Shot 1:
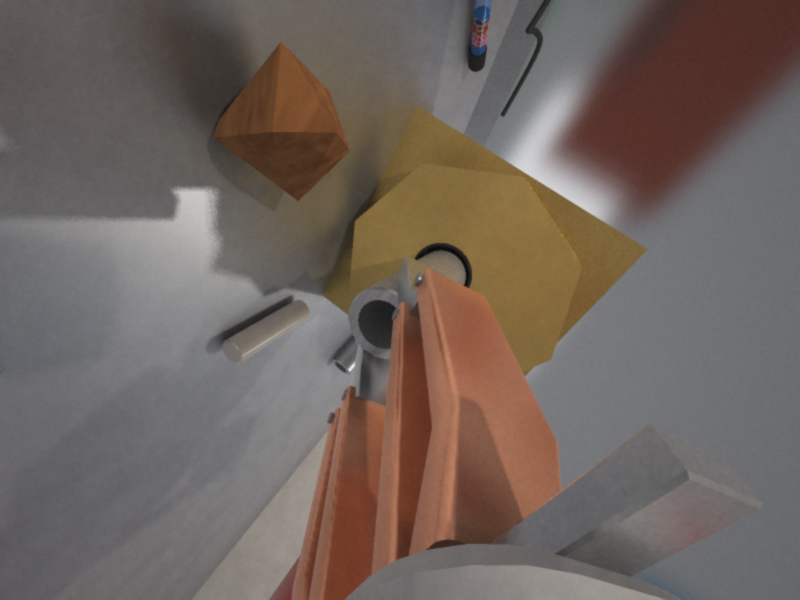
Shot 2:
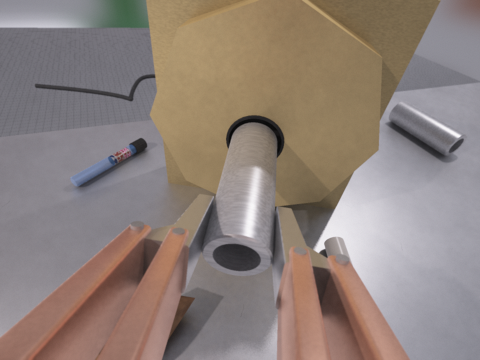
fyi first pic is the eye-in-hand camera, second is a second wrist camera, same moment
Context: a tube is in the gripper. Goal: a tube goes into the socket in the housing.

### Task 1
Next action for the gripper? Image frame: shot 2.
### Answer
It's lined up and straight, so guide it straight in.
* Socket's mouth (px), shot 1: (440, 274)
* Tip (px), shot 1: (441, 275)
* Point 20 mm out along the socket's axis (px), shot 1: (432, 281)
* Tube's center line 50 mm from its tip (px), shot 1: (416, 295)
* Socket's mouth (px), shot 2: (254, 142)
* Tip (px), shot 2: (254, 143)
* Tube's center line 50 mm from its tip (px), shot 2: (247, 189)
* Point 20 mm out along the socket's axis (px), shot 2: (252, 158)
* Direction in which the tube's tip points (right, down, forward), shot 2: [0.12, -0.67, 0.73]
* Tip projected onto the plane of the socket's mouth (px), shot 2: (254, 141)
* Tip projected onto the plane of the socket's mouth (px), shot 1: (441, 274)
